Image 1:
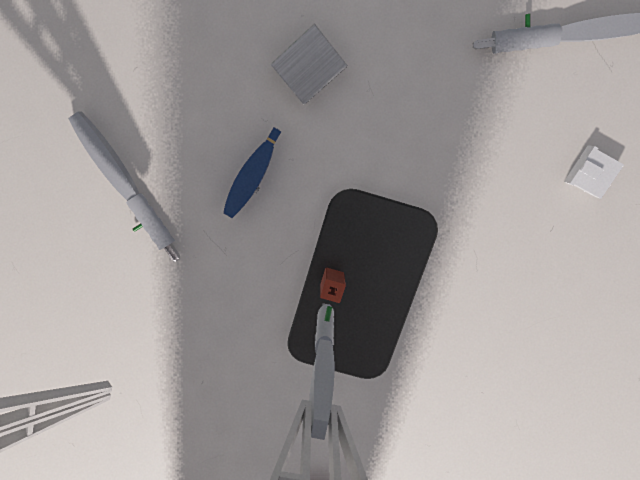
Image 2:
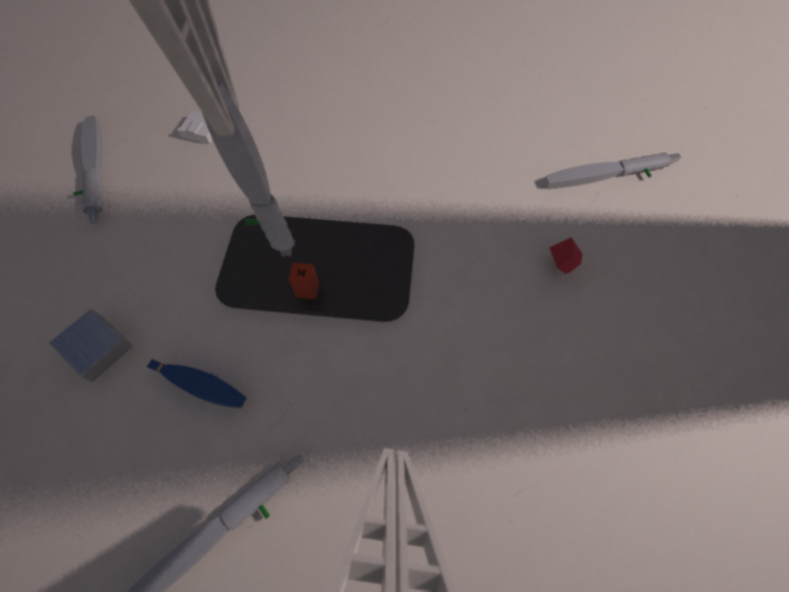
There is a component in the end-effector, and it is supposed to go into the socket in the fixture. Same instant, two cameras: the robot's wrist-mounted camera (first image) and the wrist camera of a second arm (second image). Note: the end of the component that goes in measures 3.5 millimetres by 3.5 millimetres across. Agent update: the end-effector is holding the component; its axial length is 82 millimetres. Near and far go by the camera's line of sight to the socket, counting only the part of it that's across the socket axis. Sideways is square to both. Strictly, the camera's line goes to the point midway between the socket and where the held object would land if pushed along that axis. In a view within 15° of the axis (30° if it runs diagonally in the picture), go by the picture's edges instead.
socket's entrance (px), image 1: (332, 291)
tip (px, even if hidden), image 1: (326, 306)
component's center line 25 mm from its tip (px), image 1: (324, 332)
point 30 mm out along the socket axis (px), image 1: (334, 318)
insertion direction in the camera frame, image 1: [0.01, -0.27, 0.96]
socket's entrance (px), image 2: (301, 272)
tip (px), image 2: (288, 254)
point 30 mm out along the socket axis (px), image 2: (286, 236)
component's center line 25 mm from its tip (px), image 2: (271, 220)
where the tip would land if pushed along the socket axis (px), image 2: (298, 279)
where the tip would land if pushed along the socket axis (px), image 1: (326, 288)
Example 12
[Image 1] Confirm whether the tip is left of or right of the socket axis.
left
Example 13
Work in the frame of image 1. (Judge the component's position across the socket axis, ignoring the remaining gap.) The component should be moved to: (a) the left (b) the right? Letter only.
b
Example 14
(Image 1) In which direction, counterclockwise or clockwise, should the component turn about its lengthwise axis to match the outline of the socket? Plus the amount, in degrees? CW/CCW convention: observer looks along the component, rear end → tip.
Hard to tell from this view: somewhere between 17.0° clockwise and 15.0° counterclockwise. I'd look again from closer, or from another side.
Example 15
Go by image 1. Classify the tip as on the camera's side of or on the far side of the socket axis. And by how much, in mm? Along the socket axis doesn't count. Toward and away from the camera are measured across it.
2 mm to the camera's side
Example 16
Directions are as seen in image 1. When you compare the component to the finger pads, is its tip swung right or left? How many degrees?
2.1° right
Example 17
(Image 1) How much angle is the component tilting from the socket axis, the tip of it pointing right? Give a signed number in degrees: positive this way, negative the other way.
+1.4
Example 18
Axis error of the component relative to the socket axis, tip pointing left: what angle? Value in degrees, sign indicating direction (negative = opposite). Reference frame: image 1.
-1.4
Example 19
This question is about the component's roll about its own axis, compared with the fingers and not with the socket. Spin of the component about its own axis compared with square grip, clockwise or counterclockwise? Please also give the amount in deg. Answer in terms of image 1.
Unclear from this view: somewhere between 25.0° clockwise and 7.0° counterclockwise. I'd look again from closer, or from another side.
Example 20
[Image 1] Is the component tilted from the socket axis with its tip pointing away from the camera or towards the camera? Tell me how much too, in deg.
1.3° away
